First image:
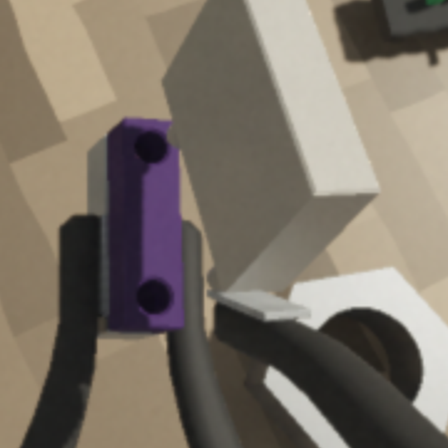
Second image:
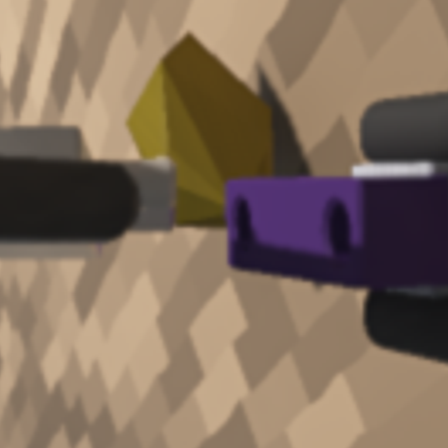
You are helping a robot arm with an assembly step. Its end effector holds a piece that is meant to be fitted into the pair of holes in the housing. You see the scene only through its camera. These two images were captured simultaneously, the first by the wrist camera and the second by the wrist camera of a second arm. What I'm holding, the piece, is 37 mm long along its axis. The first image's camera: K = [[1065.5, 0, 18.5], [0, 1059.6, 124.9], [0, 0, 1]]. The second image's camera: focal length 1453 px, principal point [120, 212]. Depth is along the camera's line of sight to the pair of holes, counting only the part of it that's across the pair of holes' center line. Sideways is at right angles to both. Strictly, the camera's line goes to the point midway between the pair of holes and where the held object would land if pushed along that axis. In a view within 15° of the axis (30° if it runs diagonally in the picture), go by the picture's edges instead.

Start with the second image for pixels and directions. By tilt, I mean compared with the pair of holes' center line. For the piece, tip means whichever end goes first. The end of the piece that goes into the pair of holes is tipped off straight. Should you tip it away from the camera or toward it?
away

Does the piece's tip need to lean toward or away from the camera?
It needs to lean away from the camera.

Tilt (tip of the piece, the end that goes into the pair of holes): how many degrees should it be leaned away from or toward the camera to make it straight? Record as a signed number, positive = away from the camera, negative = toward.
17°

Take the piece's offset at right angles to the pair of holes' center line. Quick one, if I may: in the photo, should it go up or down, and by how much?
Down, 3.3 mm

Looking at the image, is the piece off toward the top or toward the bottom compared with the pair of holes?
It's off toward the top of the image.

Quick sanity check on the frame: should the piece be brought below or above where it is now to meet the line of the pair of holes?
Below
